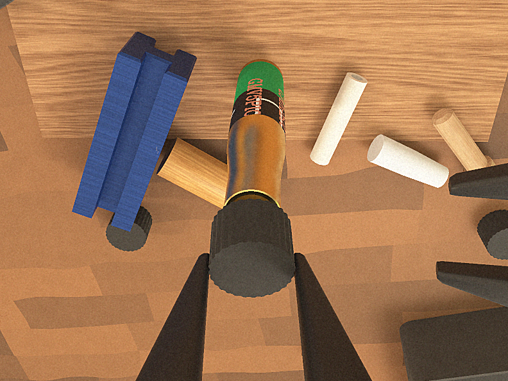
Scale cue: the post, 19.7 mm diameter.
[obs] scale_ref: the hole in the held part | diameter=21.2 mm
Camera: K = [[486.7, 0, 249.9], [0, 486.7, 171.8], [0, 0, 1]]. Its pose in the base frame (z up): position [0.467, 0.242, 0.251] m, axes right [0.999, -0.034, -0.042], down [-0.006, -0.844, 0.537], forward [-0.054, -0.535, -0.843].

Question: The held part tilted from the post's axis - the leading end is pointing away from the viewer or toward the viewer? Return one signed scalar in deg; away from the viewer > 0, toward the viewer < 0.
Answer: -7
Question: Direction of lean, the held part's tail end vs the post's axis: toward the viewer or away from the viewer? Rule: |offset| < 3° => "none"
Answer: away
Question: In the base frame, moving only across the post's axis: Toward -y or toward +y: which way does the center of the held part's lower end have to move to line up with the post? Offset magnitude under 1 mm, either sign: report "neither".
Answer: neither
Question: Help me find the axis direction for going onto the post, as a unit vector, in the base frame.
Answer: [0.00, 0.00, -1.00]
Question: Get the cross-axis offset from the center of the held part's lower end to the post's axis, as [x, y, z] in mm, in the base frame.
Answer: [-0.1, -0.6, 0.0]
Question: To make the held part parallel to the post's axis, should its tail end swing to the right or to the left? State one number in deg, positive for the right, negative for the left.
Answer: -3
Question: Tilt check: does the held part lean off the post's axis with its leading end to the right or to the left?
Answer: left
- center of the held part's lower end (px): (251, 227)
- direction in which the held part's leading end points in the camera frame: [-0.01, -0.63, 0.77]
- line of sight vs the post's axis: 37°
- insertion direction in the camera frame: [0.04, -0.54, 0.84]
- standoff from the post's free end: 8 mm
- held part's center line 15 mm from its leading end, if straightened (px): (249, 259)
